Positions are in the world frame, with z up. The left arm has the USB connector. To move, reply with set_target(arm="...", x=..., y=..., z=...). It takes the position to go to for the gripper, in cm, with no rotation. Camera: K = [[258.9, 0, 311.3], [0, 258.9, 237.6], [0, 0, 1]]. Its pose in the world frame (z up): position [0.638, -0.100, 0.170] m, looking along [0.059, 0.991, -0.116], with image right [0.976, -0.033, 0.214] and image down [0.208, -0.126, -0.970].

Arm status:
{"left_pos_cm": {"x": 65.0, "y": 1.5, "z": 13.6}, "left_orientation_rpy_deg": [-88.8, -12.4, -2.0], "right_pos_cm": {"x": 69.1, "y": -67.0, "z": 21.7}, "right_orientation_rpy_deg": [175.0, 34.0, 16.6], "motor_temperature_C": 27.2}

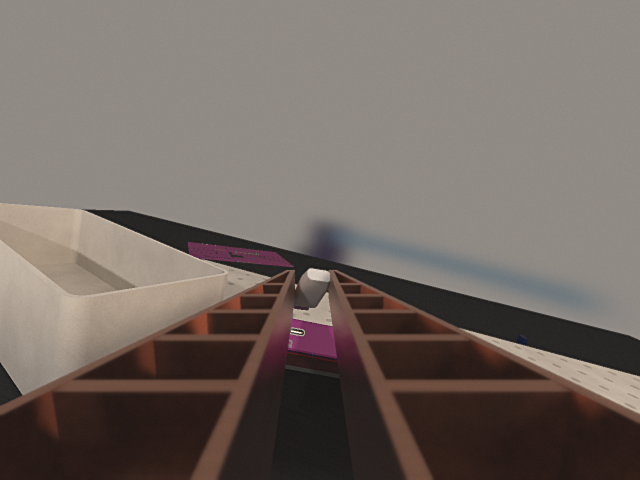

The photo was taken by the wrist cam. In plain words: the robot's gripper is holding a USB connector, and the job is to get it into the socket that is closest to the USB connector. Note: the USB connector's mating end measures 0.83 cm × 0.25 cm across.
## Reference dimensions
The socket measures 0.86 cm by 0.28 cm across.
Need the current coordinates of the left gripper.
{"x": 65.0, "y": 1.5, "z": 13.6}
